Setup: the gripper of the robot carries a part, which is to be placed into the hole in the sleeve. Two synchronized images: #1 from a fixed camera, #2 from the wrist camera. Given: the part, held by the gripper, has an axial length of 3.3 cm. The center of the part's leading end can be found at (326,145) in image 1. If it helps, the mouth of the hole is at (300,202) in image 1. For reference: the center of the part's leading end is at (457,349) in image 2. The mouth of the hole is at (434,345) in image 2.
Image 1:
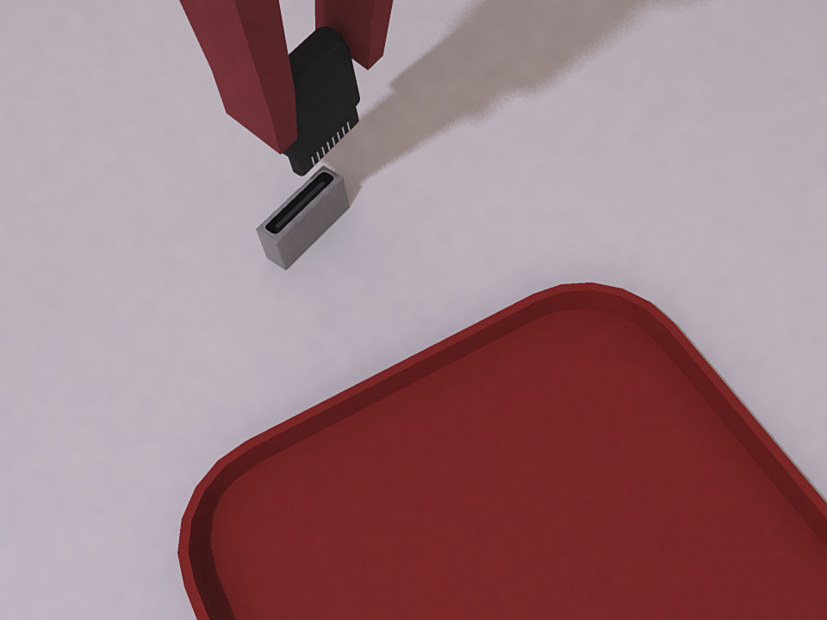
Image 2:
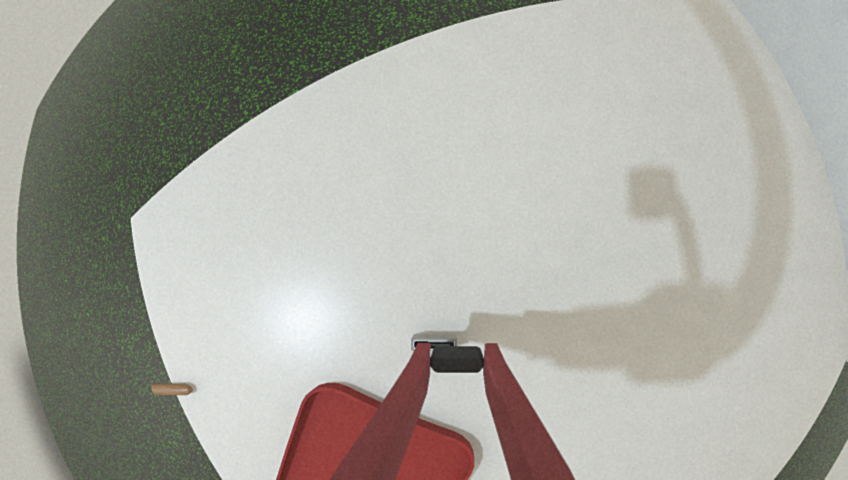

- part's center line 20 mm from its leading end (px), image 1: (312,96)
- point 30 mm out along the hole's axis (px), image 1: (278,130)
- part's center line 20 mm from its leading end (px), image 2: (457,358)
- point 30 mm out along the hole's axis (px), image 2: (432,357)
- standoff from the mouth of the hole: 11.4 mm
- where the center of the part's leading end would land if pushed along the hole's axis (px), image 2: (456,345)
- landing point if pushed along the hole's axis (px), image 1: (332,171)

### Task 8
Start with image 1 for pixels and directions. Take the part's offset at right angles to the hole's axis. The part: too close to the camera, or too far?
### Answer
Too far

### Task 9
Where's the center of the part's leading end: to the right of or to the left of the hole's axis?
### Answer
right

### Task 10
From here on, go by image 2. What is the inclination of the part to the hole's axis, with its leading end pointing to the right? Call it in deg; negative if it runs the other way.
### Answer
2
